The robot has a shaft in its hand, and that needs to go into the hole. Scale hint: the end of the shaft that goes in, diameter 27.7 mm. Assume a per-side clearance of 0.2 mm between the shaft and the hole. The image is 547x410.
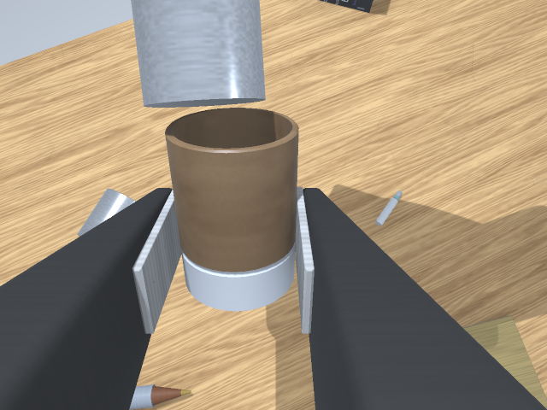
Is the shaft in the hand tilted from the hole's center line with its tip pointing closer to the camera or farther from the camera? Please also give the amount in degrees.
closer, 18°
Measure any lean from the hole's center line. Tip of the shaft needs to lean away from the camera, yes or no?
Yes
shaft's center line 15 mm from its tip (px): (199, 34)
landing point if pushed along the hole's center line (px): (207, 124)
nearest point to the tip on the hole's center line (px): (231, 104)
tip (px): (205, 103)
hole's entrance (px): (232, 126)
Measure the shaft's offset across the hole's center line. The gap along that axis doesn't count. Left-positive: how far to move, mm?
-5.8 mm
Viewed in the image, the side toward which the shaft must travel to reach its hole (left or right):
Right
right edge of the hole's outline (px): (291, 123)
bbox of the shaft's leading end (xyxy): [144, 98, 265, 107]
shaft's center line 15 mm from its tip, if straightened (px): (200, 33)
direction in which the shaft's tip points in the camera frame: [0.06, 0.98, 0.20]
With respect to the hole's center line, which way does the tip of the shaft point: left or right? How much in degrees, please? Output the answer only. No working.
right, 1°
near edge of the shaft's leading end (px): (203, 99)
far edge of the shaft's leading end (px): (208, 106)
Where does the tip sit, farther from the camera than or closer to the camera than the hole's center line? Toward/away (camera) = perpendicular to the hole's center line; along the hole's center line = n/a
farther
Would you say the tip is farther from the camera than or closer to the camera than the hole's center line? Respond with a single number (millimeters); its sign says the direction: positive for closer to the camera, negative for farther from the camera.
-2.1
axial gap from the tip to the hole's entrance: 5.0 mm
